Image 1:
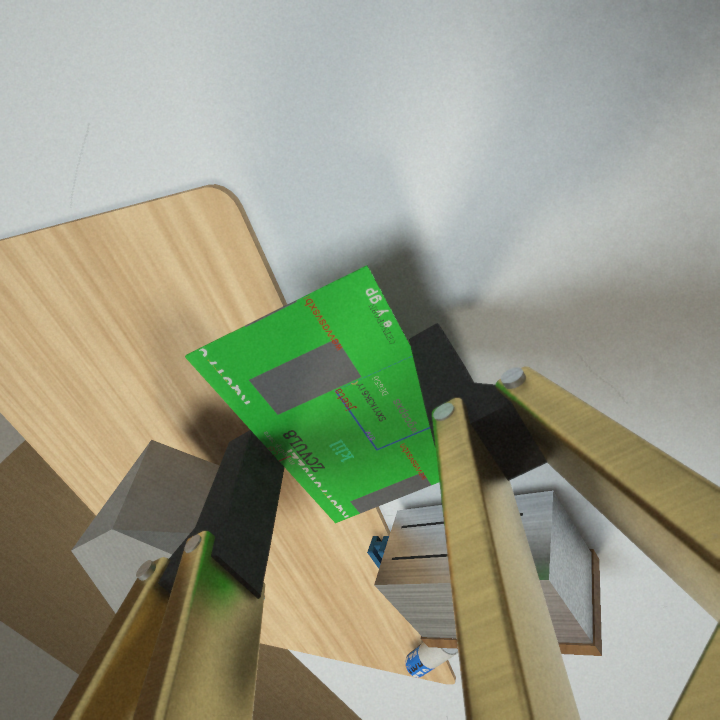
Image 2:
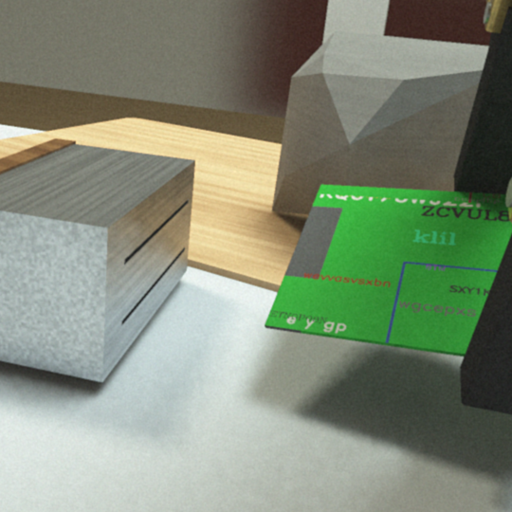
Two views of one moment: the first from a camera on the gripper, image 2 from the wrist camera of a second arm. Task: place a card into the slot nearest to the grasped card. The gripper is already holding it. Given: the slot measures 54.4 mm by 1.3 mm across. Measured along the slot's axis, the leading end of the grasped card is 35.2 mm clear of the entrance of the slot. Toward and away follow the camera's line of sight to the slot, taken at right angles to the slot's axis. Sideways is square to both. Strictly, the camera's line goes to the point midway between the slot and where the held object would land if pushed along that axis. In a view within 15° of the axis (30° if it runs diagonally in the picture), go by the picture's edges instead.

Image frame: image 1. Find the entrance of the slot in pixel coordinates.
(450, 555)
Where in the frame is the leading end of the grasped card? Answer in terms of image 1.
(403, 495)
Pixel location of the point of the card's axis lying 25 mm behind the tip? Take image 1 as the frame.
(373, 453)
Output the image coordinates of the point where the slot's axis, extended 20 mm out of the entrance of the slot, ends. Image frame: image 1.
(424, 522)
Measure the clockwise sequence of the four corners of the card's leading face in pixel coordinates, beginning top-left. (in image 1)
(338, 520), (471, 467), (472, 469), (339, 522)
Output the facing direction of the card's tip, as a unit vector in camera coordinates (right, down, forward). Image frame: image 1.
[0.44, 0.69, 0.57]
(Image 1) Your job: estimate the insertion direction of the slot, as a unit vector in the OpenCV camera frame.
[0.54, 0.74, 0.40]
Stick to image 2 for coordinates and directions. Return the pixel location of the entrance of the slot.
(161, 227)
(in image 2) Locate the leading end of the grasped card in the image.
(295, 248)
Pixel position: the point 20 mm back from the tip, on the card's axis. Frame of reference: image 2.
(377, 255)
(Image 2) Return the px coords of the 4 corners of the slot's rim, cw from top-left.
(126, 258), (187, 199), (187, 203), (126, 263)
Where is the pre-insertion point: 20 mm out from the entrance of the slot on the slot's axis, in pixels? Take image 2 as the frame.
(236, 239)
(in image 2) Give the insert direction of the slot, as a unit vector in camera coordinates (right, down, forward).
[-0.97, -0.16, 0.20]
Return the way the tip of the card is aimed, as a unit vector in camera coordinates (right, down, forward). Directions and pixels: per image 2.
[-0.92, -0.09, 0.39]
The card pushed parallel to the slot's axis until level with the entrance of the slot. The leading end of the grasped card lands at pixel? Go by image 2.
(160, 226)
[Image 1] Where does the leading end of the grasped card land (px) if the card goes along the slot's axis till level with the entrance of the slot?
(450, 555)
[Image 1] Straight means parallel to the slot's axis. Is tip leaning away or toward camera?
away
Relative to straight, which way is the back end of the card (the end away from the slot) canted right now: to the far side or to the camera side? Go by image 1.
Camera side
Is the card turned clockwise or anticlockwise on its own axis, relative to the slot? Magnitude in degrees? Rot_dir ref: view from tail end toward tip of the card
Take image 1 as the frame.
Anticlockwise, 22.7 degrees
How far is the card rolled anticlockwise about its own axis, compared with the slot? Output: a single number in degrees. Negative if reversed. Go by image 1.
22.7
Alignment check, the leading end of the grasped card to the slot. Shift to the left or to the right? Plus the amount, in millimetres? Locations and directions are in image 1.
0.0 mm
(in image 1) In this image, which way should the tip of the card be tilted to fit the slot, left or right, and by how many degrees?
Right, 1.9 degrees
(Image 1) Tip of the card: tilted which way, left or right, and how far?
1.9° to the left
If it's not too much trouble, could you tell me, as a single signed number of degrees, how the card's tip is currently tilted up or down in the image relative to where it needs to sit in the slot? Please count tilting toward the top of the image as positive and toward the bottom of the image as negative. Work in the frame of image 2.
-3.6°
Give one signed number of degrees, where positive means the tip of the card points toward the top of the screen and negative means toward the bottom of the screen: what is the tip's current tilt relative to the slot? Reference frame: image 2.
-3.6
